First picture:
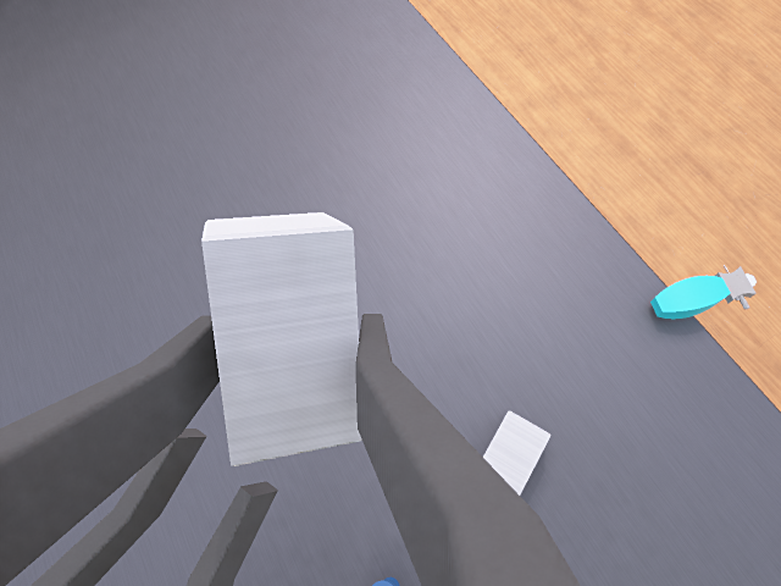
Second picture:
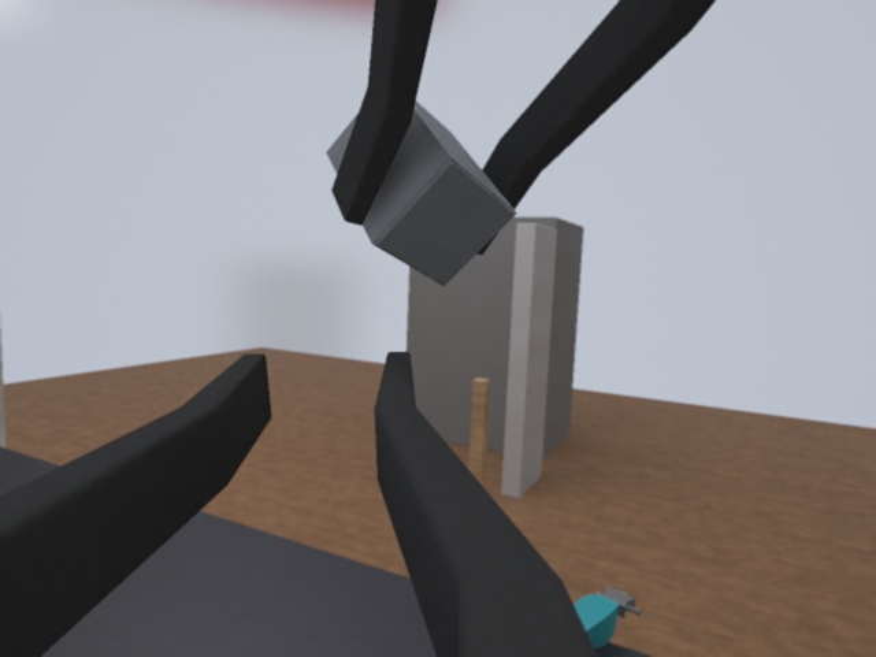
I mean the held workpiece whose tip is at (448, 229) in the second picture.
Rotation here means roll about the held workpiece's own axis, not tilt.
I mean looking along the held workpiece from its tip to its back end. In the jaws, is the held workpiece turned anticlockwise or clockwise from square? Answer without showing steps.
Clockwise
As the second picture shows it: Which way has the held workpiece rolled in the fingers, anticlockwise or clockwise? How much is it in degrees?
Clockwise, 17°
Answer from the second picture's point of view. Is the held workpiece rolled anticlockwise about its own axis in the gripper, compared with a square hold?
No
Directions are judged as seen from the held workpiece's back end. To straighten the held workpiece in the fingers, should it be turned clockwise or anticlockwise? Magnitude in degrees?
Clockwise, 17°
